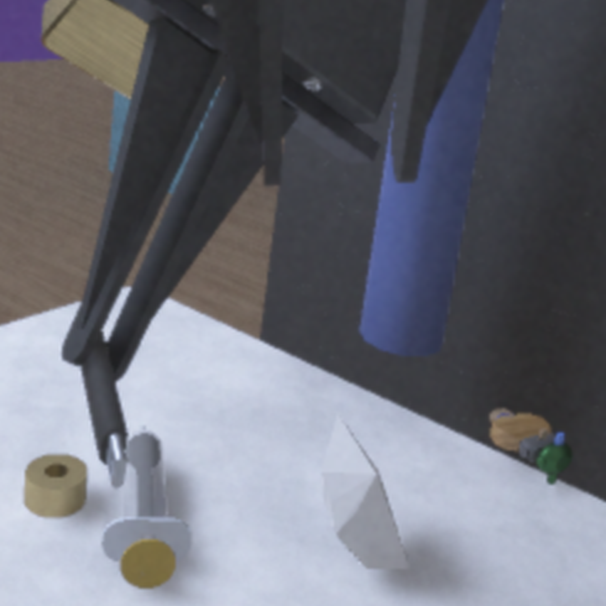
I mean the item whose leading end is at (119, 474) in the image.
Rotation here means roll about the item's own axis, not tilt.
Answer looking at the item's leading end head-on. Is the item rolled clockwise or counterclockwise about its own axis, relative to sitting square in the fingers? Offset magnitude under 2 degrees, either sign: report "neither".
Counterclockwise
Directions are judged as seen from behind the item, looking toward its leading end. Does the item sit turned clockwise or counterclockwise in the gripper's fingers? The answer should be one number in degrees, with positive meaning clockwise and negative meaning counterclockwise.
31
